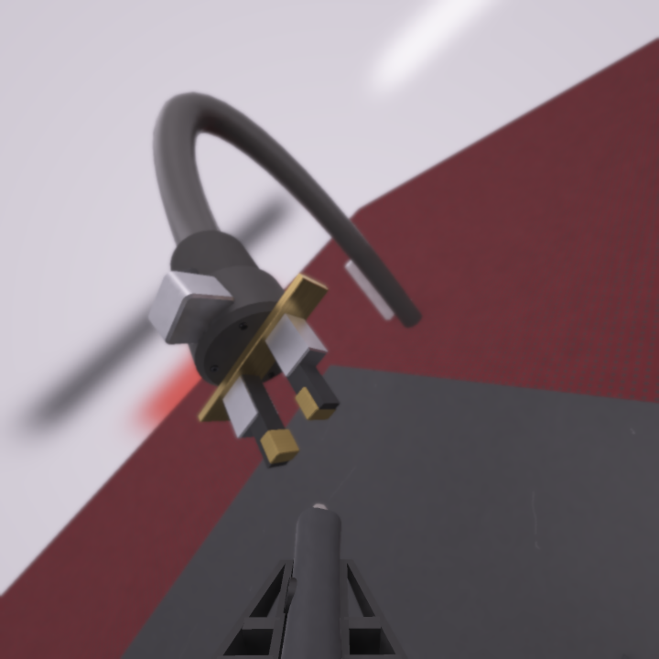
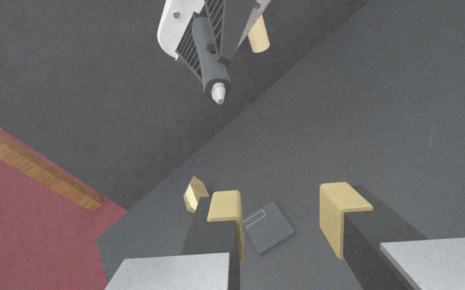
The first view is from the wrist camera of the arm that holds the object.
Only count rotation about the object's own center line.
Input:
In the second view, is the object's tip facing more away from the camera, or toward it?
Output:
Toward
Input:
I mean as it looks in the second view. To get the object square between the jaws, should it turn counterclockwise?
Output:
No
